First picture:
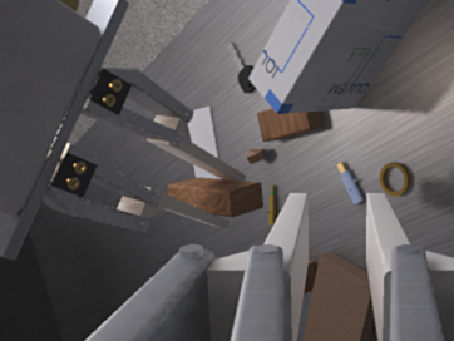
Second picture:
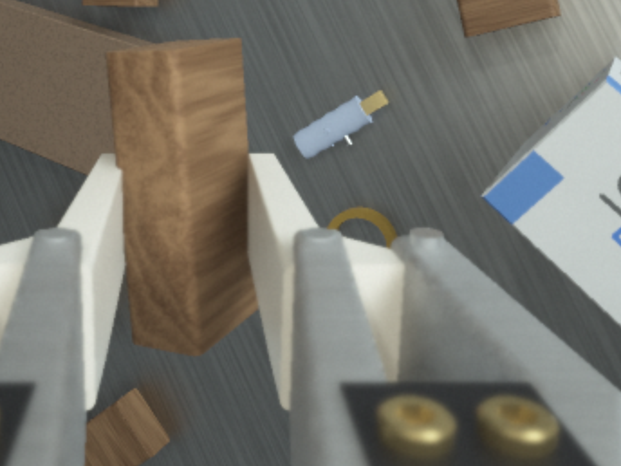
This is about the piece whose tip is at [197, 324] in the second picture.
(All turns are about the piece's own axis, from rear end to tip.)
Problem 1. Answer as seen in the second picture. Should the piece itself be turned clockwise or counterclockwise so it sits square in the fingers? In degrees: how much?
Counterclockwise, 31°
